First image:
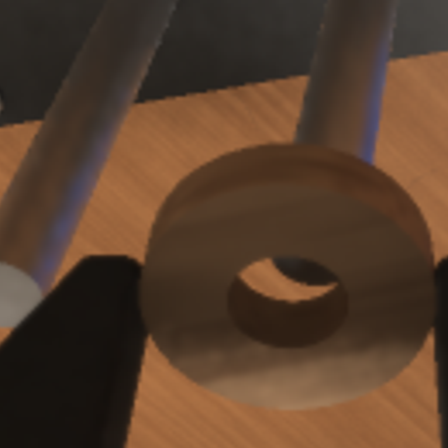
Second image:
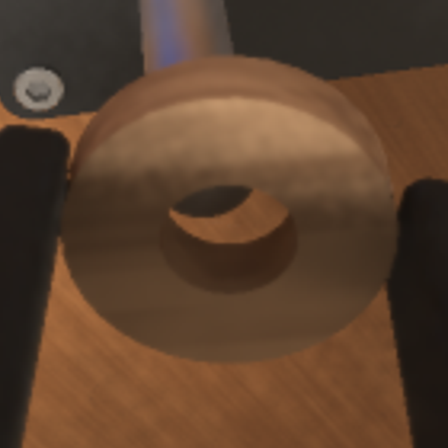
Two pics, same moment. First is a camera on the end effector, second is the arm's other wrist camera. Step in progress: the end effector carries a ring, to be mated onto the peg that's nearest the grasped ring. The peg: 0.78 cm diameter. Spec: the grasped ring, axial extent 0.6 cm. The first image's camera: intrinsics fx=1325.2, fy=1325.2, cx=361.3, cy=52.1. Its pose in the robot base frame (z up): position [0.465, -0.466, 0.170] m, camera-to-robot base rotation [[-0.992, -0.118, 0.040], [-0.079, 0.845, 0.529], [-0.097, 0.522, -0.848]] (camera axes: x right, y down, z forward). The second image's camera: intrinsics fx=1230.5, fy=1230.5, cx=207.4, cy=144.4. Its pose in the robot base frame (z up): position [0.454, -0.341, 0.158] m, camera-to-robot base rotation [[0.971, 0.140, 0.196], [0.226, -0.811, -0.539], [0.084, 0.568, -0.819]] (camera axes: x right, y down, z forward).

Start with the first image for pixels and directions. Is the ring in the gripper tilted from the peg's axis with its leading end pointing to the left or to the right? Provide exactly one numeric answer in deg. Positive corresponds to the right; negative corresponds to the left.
-5
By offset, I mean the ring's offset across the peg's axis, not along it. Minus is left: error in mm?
-2 mm
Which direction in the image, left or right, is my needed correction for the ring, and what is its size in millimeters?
Right, 2 mm
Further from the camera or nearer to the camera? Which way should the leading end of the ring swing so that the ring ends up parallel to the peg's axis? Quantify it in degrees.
1 degree nearer
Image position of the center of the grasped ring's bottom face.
(291, 256)
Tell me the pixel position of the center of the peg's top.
(313, 251)
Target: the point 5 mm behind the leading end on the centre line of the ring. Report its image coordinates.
(288, 297)
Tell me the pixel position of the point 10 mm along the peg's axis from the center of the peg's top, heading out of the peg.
(297, 334)
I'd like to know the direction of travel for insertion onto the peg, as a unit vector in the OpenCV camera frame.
[0.10, -0.52, 0.85]
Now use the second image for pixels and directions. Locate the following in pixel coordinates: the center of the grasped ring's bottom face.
(228, 192)
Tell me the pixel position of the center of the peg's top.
(205, 177)
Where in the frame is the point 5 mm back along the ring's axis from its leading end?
(228, 234)
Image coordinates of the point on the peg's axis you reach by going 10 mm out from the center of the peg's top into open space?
(217, 263)
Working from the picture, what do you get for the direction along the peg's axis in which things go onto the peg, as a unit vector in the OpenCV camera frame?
[-0.08, -0.57, 0.82]
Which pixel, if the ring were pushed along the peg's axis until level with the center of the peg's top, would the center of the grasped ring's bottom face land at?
(227, 182)
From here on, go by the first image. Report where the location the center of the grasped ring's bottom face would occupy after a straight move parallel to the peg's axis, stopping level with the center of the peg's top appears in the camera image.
(293, 246)
